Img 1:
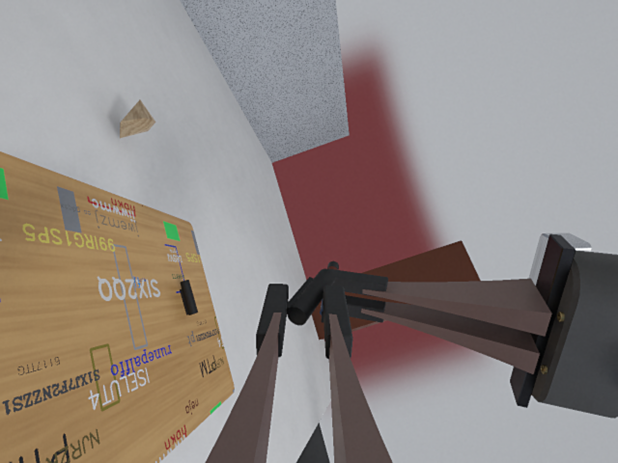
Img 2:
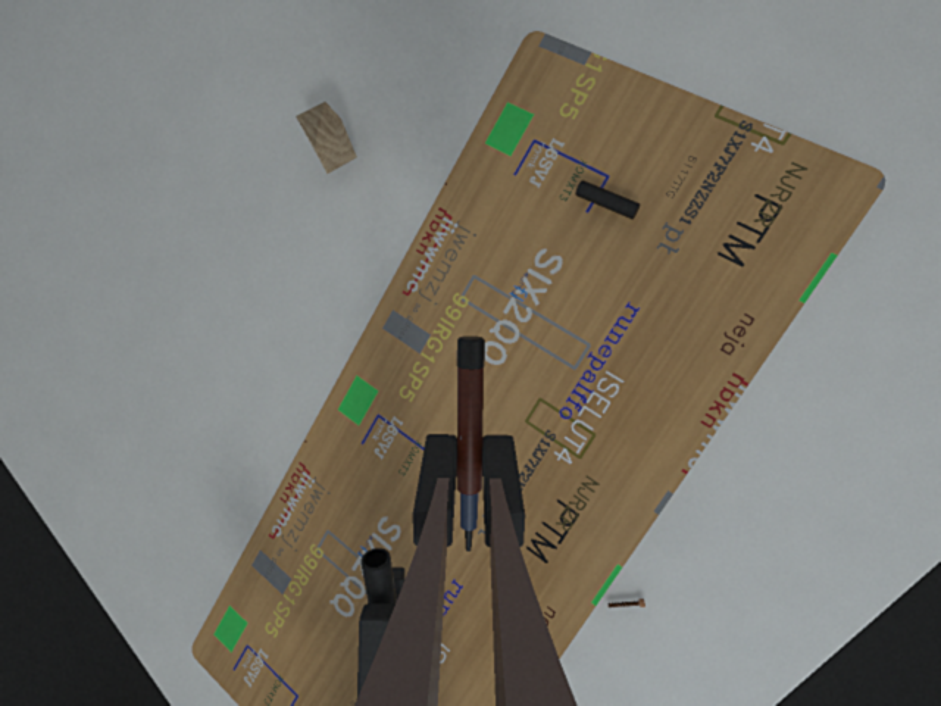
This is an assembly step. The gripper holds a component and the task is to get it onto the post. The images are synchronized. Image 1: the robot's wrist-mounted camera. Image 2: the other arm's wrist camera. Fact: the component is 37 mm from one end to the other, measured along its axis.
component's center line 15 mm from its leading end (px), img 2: (380, 589)
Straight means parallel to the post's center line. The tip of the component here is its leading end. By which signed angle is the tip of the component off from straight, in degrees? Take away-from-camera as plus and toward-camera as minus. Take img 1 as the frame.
-5°
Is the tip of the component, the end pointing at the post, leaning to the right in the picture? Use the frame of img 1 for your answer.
Yes
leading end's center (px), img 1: (327, 276)
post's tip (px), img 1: (322, 321)
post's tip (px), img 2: (468, 550)
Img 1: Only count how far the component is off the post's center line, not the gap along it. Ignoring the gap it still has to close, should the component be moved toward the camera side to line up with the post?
No
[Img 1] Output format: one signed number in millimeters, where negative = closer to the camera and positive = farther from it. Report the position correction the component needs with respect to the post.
31
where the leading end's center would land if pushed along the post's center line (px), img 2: (375, 552)
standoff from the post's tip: 2 mm
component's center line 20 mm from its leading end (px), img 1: (312, 295)
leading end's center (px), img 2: (375, 558)
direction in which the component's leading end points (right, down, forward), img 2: [-0.03, -0.90, -0.44]
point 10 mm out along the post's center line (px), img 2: (468, 576)
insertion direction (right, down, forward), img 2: [0.01, -0.98, -0.19]
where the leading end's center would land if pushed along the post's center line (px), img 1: (327, 274)
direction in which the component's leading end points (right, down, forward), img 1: [0.41, -0.37, 0.83]
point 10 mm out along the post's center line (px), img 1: (320, 332)
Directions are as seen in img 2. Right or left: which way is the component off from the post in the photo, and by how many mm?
Left, 31 mm
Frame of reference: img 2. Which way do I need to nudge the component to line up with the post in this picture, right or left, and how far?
Right, 31 mm
